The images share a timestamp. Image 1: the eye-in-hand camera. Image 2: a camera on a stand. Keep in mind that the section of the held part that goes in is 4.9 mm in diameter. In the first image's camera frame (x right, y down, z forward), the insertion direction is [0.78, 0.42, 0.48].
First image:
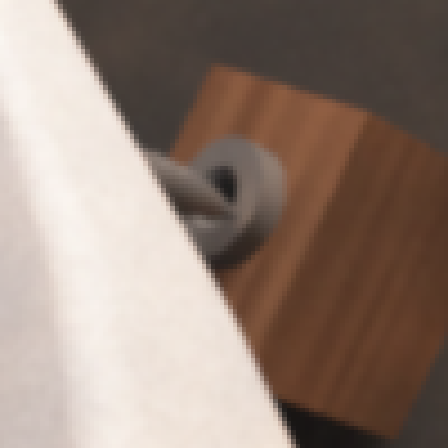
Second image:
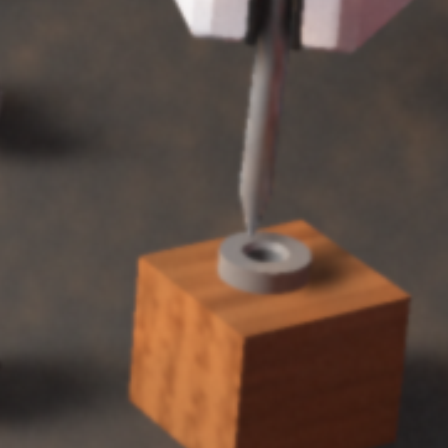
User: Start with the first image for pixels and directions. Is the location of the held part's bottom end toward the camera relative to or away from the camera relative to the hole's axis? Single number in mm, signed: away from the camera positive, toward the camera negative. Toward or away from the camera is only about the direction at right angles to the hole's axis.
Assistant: -5.2
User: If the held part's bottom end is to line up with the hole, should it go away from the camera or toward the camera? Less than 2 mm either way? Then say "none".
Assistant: away
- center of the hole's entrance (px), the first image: (214, 197)
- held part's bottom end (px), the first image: (237, 216)
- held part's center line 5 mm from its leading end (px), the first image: (202, 201)
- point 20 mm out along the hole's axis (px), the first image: (69, 127)
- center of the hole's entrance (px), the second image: (265, 251)
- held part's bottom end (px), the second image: (250, 235)
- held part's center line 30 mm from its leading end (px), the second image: (272, 54)
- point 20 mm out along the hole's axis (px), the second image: (275, 131)
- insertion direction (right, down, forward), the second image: [-0.05, 0.94, 0.34]
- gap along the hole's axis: 0.2 mm
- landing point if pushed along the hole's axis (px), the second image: (250, 236)
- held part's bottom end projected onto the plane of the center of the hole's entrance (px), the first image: (238, 216)
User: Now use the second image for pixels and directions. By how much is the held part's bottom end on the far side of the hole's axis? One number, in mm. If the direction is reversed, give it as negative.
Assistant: +4.6
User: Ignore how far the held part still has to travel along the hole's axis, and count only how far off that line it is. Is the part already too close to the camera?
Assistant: No
